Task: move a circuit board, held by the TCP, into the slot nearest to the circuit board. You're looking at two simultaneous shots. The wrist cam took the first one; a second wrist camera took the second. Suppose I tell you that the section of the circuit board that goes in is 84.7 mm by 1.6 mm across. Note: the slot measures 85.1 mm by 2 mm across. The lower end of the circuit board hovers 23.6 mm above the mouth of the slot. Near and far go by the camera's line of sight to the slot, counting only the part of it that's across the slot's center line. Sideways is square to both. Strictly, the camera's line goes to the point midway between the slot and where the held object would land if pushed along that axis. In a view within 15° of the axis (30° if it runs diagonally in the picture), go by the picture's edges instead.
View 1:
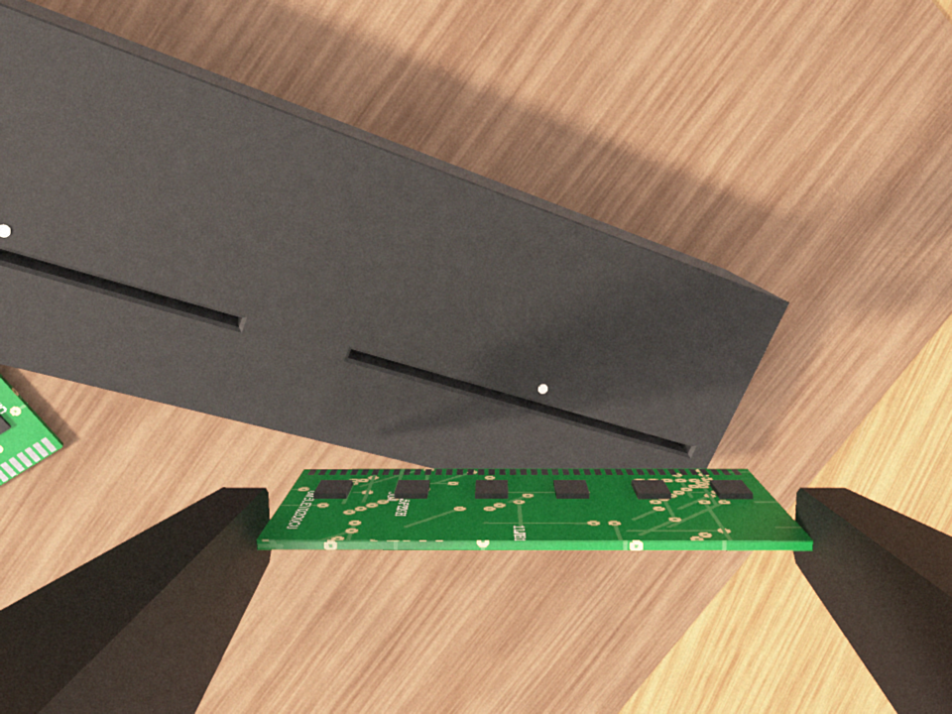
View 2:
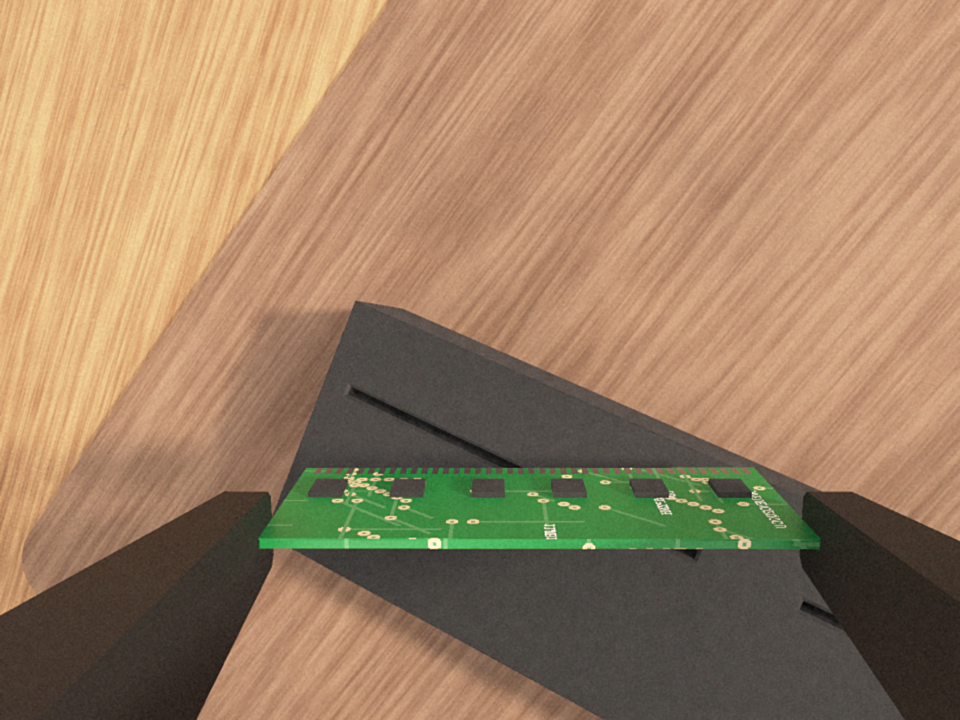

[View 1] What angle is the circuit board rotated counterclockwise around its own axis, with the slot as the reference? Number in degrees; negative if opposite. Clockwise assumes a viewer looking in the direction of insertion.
+22
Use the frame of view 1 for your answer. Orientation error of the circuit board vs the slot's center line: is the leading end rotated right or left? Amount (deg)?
Right, 7 deg
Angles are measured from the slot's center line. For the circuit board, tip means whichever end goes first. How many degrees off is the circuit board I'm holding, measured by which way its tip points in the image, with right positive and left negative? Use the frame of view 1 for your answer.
7°
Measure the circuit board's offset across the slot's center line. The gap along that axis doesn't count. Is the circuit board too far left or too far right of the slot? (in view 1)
left
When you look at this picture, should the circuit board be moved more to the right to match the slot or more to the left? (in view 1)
right
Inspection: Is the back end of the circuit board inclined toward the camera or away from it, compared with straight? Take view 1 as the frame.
The back end is inclined 19° toward the camera.
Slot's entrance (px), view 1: [534, 406]
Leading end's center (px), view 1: [524, 472]
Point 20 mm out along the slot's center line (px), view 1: [568, 447]
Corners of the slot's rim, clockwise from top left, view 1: [359, 352], [687, 446], [683, 453], [356, 361]
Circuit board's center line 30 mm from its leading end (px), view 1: [531, 530]
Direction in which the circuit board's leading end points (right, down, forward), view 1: [0.02, -0.18, 0.98]
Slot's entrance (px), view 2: [511, 467]
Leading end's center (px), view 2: [529, 471]
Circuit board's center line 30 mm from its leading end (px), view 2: [536, 528]
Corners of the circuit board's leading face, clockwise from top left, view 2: [317, 467], [743, 467], [742, 475], [317, 475]
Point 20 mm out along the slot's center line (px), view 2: [483, 478]
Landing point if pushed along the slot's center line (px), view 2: [557, 460]
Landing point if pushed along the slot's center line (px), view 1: [489, 421]
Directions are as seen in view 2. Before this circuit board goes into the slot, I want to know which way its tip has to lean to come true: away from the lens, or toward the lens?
Toward the lens
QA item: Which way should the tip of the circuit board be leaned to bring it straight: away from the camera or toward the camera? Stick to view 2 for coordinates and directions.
The tip should be leaned 11° toward the camera.
